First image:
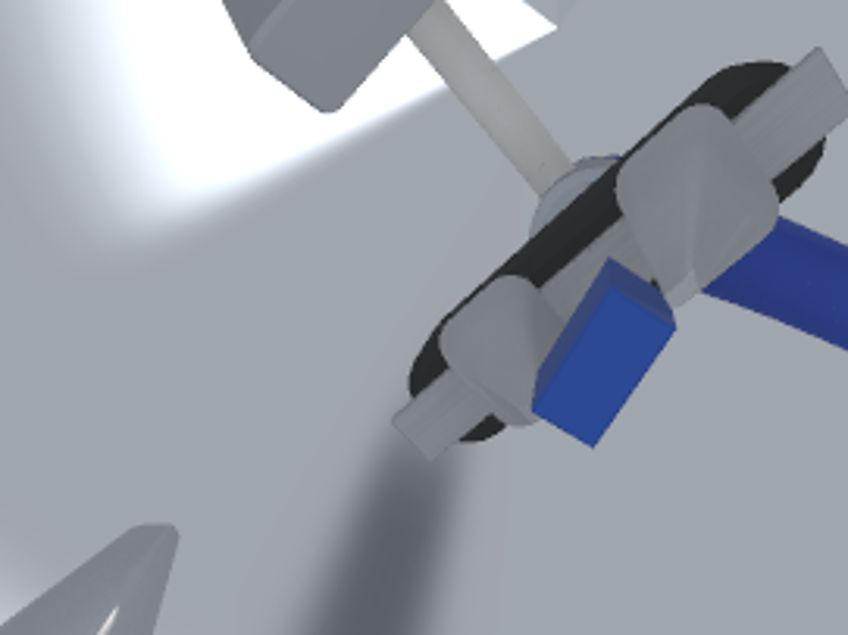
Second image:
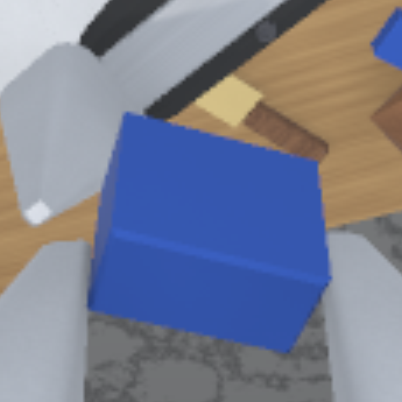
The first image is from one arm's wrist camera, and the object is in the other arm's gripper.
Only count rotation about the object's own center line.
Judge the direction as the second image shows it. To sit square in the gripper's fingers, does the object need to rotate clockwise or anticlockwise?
Anticlockwise

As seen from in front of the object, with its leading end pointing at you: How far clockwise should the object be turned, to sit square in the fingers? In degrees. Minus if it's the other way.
18

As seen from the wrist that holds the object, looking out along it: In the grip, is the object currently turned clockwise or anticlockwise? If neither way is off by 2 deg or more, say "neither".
Clockwise
